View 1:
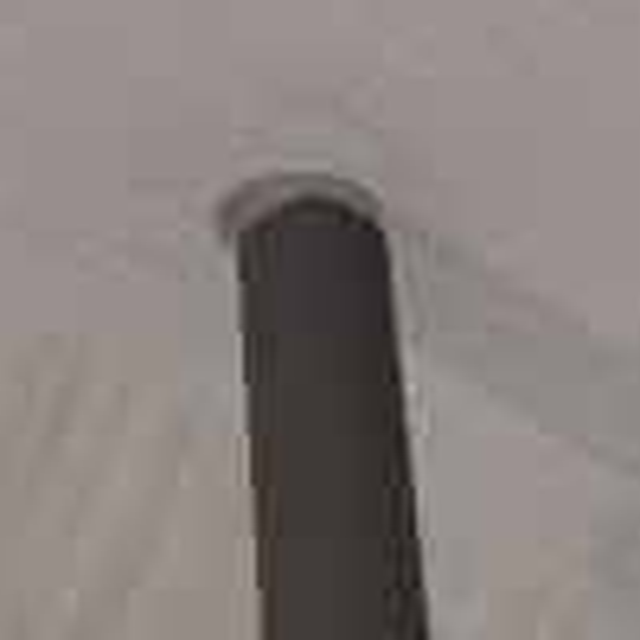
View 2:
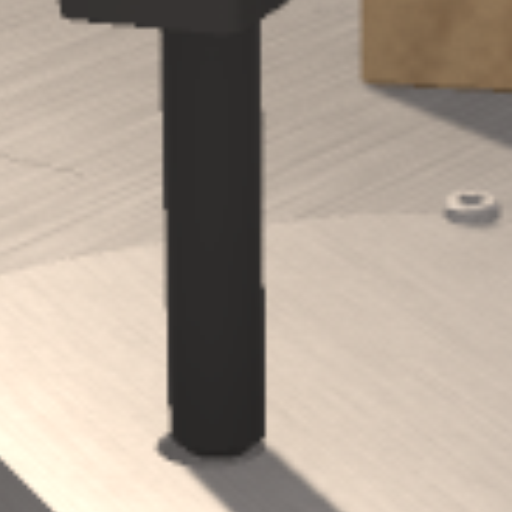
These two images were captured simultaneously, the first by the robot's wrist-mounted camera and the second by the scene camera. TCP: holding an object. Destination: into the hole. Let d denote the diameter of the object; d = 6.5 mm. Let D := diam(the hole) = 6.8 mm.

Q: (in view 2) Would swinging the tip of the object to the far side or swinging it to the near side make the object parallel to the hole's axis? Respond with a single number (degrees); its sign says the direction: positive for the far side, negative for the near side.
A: 0.0
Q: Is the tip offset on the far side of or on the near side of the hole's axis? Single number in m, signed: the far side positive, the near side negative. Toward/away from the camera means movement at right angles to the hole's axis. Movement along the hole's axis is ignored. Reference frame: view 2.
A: -0.0004
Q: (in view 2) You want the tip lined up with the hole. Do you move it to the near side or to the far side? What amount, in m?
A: 0.0004 m to the far side
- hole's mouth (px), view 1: (296, 222)
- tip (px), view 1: (310, 228)
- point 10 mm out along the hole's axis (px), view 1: (314, 444)
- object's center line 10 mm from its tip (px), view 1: (329, 451)
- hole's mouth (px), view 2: (211, 445)
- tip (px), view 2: (217, 446)
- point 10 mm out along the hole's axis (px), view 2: (208, 306)
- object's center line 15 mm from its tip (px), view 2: (214, 235)
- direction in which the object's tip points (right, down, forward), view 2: [0.02, 0.94, 0.33]
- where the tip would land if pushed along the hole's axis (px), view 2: (218, 448)
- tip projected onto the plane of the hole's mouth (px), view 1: (310, 225)
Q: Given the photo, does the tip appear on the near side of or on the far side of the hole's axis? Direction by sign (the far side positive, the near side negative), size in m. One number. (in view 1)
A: 0.0003
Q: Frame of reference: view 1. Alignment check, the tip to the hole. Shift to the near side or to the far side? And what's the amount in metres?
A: 0.0003 m to the near side
